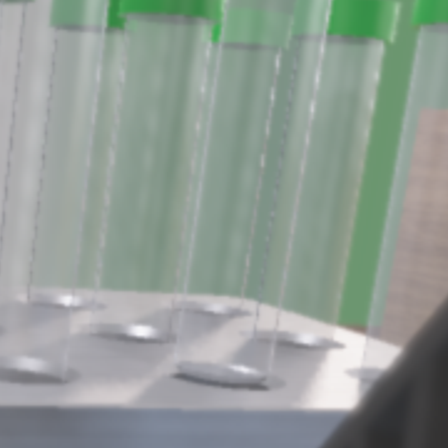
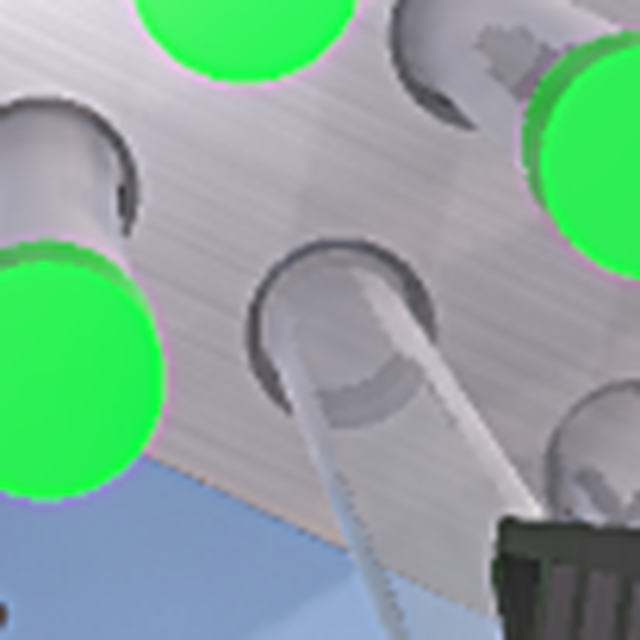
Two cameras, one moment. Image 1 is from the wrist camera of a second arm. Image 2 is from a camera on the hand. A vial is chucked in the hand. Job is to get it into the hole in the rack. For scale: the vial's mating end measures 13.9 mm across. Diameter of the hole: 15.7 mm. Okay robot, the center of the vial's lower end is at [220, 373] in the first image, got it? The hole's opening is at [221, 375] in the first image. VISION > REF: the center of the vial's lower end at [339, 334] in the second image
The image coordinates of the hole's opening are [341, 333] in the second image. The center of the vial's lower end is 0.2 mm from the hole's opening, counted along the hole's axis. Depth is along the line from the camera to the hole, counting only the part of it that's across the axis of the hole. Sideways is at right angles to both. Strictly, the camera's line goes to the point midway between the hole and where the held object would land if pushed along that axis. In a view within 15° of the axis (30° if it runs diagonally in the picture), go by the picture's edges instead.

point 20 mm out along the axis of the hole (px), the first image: [241, 239]
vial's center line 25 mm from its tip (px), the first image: [246, 203]
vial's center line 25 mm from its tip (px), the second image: [384, 420]
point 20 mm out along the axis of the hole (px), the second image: [374, 400]
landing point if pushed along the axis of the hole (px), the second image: [339, 333]
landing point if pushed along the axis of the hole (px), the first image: [220, 375]
